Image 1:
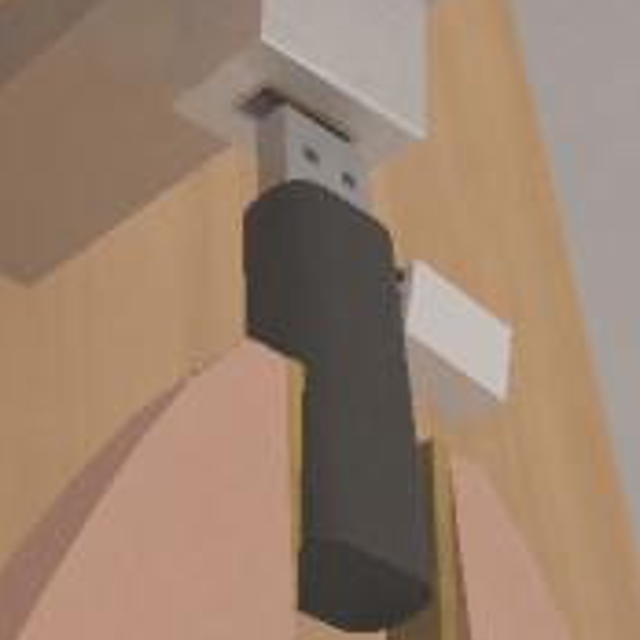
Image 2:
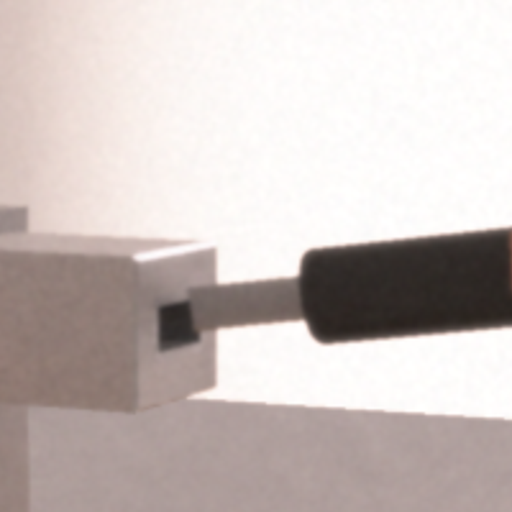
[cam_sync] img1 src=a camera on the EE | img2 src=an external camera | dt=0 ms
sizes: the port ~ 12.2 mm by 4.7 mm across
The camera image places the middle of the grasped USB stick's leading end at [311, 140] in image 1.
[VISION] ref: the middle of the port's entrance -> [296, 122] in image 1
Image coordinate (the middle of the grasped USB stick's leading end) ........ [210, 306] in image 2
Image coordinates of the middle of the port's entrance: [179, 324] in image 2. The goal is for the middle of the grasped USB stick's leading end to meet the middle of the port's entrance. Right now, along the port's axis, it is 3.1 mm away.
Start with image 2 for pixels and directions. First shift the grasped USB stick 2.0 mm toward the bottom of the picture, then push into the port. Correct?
No. Tilt the grasped USB stick's back end 9° toward the bottom of the picture, pivoting on its tip. Twist it 2° counterclockwise, as seen from its back end. Then make that move, and slide it straight in.
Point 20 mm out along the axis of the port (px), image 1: [285, 283]
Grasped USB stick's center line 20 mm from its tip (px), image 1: [322, 290]
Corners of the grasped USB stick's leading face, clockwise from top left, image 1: [254, 125], [284, 100], [367, 155], [337, 178]
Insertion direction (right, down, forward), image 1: [0.03, -0.70, 0.72]
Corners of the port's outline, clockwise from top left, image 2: [156, 306], [200, 296], [200, 342], [157, 353]
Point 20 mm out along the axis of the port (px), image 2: [372, 336]
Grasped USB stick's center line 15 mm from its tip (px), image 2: [353, 292]
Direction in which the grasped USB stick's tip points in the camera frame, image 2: [-0.83, 0.16, 0.54]
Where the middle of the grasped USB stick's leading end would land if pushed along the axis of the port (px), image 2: [181, 305]
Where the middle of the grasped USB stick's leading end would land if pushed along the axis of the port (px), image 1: [312, 117]
